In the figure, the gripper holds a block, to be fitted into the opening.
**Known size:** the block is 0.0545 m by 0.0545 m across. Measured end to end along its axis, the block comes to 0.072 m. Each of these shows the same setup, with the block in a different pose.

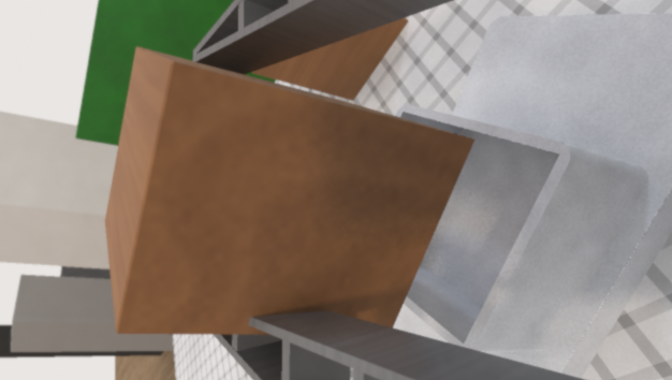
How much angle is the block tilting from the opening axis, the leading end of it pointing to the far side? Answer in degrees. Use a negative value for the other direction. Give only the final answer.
-0.4

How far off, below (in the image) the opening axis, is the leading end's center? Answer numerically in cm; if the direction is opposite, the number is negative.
0.0

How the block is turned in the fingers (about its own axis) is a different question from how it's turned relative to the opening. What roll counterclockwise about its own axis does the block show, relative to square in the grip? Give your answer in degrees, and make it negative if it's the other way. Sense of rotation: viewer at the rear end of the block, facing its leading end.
-21.8
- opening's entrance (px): (429, 213)
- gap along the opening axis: 2.9 cm

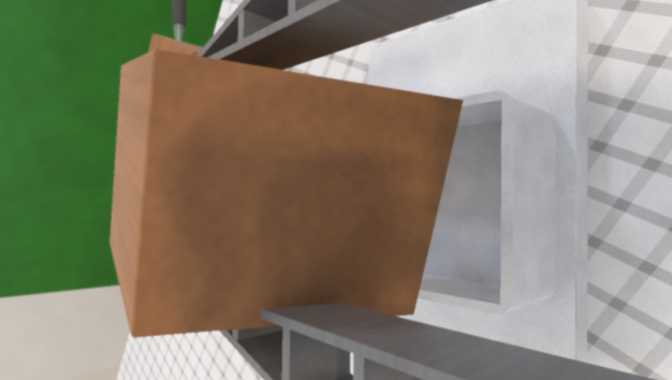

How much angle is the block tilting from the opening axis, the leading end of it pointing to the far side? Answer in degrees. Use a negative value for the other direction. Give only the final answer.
-15.6

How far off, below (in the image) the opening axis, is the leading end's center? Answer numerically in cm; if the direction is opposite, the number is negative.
-0.3

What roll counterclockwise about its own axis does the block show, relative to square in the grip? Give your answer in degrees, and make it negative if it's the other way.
-14.2
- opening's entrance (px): (405, 200)
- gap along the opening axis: 2.5 cm

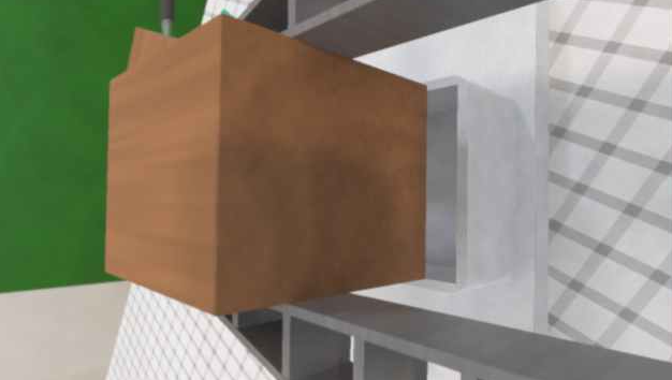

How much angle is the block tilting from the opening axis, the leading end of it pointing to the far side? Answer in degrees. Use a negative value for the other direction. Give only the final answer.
0.0

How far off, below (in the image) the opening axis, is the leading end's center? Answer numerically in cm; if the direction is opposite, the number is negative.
0.0

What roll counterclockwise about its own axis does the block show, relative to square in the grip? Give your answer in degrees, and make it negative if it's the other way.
0.0
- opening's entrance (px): (370, 185)
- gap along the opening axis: 1.3 cm

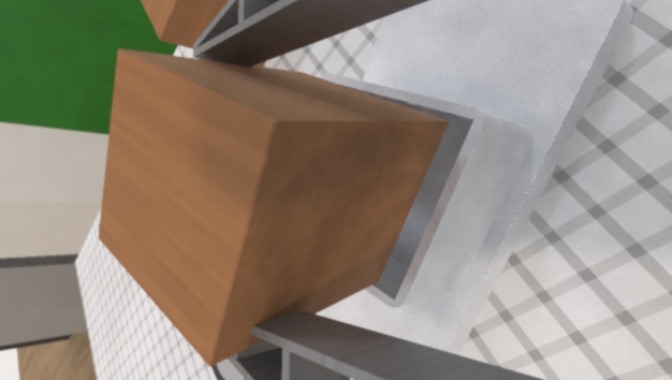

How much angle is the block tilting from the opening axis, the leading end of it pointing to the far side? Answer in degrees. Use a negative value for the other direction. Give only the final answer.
6.3

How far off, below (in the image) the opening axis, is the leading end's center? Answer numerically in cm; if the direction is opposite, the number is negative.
-0.2

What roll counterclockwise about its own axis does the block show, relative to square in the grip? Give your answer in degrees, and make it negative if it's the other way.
-26.1
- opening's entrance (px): (355, 180)
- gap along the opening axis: 0.7 cm

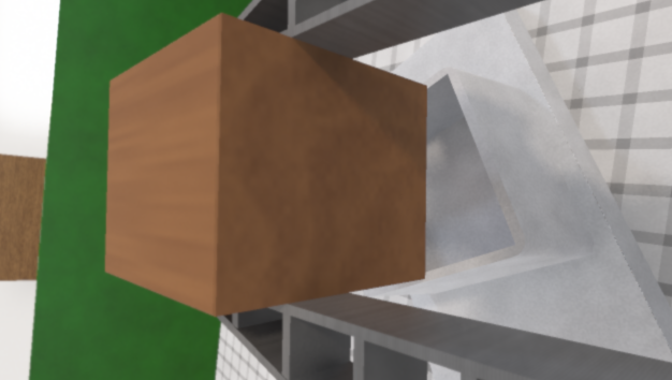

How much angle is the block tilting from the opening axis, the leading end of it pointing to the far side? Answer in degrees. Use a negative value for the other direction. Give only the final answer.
10.6

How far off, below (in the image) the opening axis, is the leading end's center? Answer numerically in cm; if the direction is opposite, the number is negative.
0.0

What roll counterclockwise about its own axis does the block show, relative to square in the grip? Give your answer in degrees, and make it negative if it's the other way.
0.0
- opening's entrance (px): (404, 190)
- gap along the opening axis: 2.6 cm

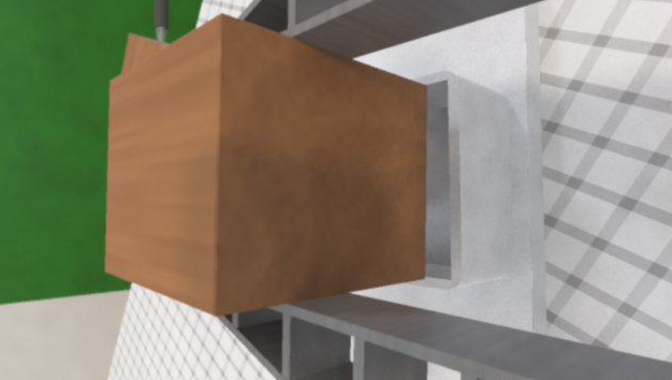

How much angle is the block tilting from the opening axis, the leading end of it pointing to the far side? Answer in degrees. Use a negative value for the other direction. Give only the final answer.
0.0

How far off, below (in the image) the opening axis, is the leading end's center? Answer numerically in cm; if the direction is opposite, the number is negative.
0.0

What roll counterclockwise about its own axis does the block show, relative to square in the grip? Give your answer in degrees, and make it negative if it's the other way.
0.0
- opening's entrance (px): (363, 183)
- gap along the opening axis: 1.0 cm

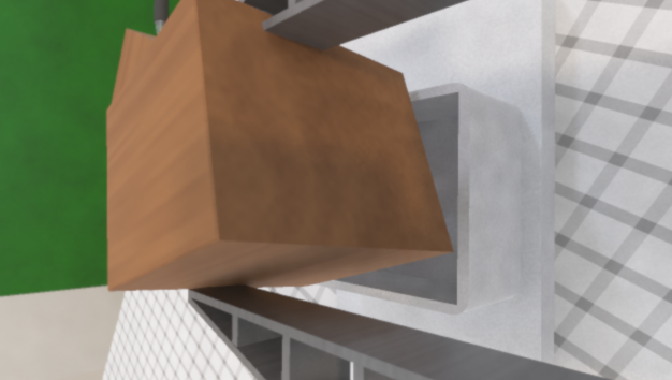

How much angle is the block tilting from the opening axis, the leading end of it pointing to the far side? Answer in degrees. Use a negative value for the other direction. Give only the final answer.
-3.2

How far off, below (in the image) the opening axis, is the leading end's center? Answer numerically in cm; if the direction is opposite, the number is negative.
-0.3

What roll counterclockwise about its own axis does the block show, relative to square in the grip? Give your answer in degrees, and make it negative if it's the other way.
19.0
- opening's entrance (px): (366, 197)
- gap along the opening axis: 0.6 cm

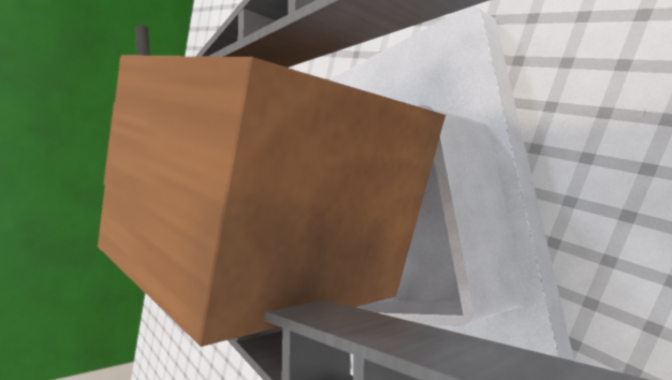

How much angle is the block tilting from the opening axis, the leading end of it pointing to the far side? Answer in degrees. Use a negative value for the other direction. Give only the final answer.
2.1

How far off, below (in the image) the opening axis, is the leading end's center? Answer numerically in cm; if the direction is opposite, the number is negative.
-1.3

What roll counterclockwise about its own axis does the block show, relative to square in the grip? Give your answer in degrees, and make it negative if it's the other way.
-15.2
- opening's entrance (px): (358, 224)
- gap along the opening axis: 0.6 cm
